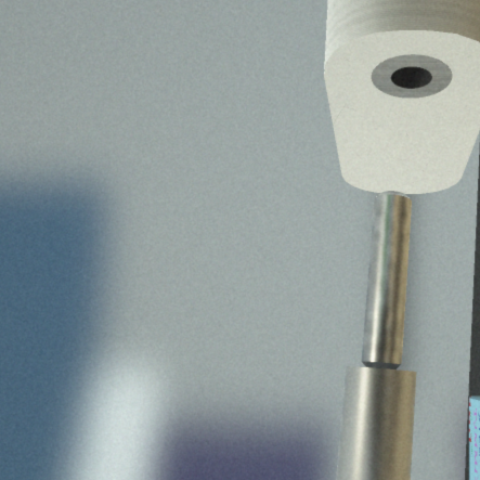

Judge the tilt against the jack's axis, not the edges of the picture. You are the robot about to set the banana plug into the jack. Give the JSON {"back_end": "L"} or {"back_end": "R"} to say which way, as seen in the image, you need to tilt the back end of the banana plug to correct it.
{"back_end": "R"}

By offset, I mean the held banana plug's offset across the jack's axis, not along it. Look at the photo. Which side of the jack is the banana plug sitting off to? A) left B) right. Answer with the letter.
A

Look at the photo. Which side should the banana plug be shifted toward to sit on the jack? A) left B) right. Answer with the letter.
B
